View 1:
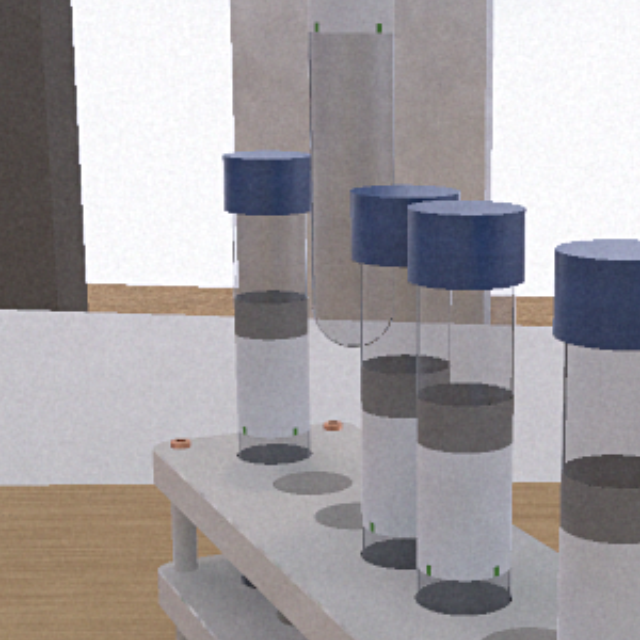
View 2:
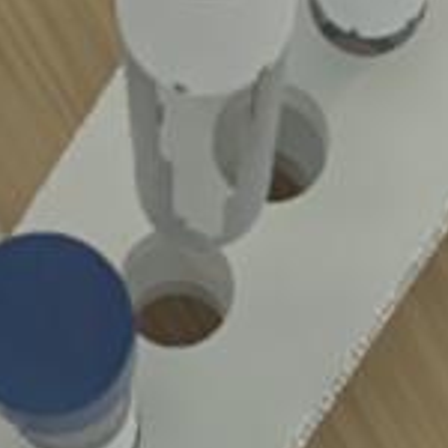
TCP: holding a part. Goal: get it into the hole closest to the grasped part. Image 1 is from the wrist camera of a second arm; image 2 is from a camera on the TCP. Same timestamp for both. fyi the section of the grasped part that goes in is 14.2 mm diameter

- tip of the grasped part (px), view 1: (354,346)
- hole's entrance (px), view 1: (356,515)
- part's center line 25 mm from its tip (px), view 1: (352,202)
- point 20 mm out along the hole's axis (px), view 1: (355,405)
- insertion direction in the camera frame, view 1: [-0.01, 0.97, 0.25]
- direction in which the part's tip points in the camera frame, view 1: [-0.01, 0.97, 0.25]
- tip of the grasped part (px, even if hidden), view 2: (202,199)
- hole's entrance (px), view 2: (175,288)
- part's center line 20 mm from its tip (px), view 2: (203,139)
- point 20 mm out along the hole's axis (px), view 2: (174,244)
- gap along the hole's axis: 30 mm
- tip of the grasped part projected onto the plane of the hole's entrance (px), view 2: (200,269)
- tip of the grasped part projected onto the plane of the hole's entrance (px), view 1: (355,509)

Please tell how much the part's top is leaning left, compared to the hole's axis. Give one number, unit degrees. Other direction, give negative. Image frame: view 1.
0

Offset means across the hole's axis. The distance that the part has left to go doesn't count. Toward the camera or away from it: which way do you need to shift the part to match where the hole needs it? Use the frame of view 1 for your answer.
Toward

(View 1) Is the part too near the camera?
No

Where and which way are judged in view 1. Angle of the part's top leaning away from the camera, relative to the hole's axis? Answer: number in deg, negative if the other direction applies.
0

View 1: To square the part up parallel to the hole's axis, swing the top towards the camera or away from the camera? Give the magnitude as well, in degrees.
0°
